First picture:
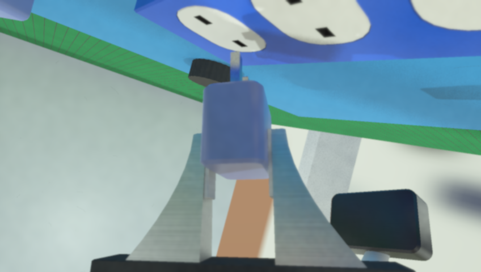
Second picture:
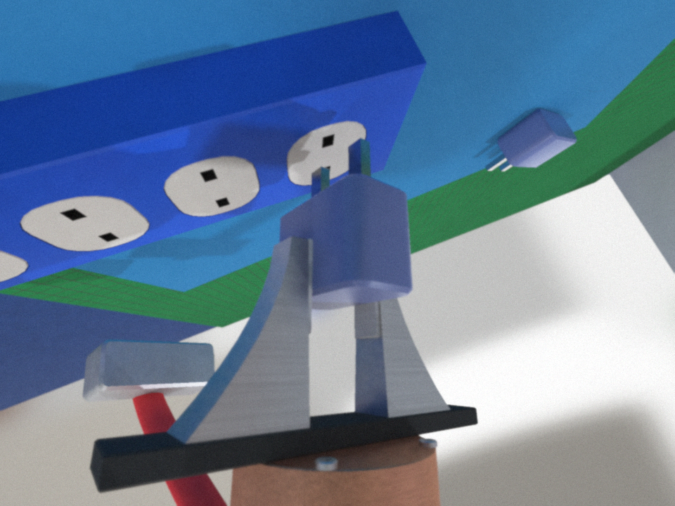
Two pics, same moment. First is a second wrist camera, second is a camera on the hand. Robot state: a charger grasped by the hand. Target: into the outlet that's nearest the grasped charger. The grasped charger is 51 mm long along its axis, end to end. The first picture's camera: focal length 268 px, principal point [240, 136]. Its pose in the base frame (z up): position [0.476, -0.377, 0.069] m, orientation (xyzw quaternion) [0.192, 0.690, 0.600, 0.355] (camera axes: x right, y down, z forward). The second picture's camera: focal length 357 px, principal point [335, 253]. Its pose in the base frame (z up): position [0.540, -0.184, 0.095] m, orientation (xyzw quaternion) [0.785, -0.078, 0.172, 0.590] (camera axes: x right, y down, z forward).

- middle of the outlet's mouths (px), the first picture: [222, 32]
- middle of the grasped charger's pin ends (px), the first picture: [241, 68]
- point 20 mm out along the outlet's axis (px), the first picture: [210, 75]
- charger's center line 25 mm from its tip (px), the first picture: [241, 116]
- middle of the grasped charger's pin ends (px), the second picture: [338, 157]
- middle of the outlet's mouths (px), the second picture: [326, 157]
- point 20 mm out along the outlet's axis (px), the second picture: [344, 200]
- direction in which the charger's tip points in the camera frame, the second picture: [0.00, -0.96, 0.29]
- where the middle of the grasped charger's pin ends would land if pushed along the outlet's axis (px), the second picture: [328, 134]
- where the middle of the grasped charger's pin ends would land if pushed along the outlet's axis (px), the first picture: [246, 47]
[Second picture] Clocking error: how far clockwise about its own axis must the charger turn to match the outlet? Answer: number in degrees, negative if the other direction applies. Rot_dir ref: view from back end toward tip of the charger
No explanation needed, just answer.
-33
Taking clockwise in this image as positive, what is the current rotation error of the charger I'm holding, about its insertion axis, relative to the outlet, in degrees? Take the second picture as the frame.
+33°
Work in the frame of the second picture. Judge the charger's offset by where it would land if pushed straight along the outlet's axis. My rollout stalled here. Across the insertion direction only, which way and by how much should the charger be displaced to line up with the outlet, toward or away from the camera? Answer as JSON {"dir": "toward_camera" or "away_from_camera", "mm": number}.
{"dir": "away_from_camera", "mm": 14.9}
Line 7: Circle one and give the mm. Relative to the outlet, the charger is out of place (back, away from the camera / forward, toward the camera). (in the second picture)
Forward, toward the camera, 14.9 mm
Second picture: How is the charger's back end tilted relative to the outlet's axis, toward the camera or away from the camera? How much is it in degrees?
6° toward
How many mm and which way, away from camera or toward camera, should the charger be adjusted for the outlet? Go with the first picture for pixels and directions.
9.2 mm toward the camera.
